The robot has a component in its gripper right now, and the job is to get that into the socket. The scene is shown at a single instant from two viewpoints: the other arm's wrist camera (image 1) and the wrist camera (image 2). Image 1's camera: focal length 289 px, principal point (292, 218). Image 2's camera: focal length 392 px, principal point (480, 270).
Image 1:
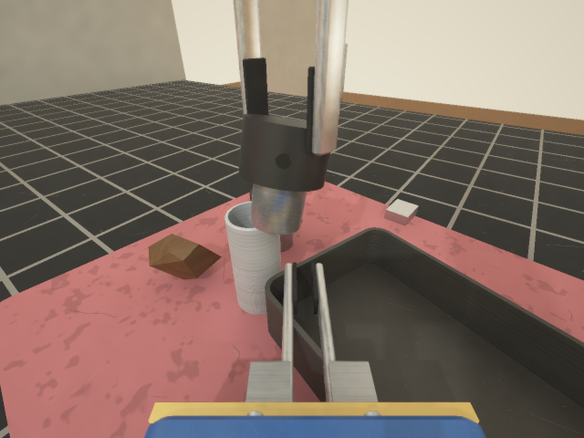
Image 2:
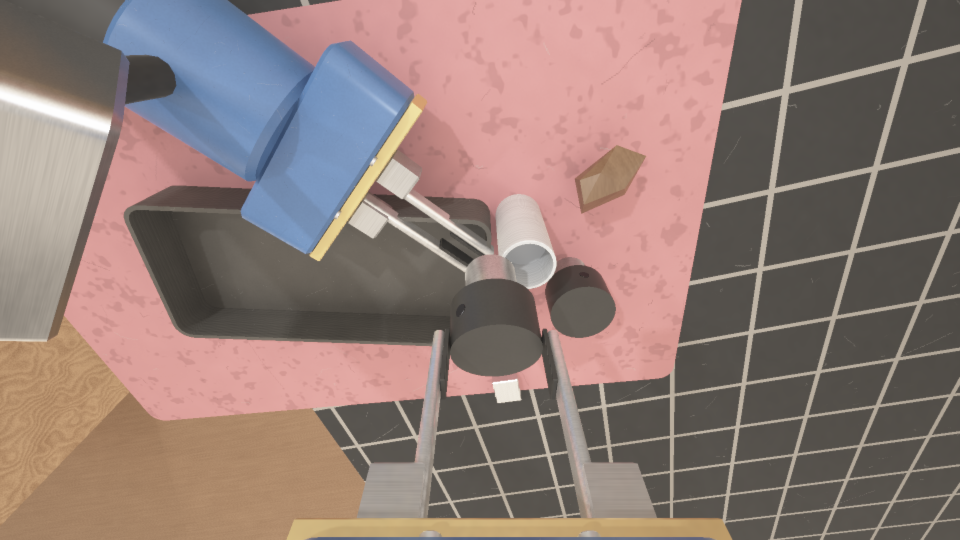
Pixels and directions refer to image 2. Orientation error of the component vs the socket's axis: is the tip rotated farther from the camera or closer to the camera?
Closer
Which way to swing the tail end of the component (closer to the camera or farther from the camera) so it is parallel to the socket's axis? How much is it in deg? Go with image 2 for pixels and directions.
Closer, 13.7°
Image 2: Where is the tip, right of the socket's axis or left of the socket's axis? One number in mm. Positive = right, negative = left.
-18.3
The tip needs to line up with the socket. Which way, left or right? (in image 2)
Right
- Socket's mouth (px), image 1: (252, 214)
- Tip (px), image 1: (275, 223)
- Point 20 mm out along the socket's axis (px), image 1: (248, 178)
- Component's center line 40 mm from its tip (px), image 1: (288, 134)
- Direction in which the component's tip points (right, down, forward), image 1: [-0.15, 0.91, 0.38]
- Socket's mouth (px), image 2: (528, 266)
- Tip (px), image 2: (489, 271)
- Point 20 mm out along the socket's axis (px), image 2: (532, 289)
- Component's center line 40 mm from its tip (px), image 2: (495, 342)
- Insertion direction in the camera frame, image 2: [0.00, -0.52, 0.85]
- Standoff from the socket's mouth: 3.6 mm
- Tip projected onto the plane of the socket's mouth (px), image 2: (489, 267)
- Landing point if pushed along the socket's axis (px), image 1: (275, 229)
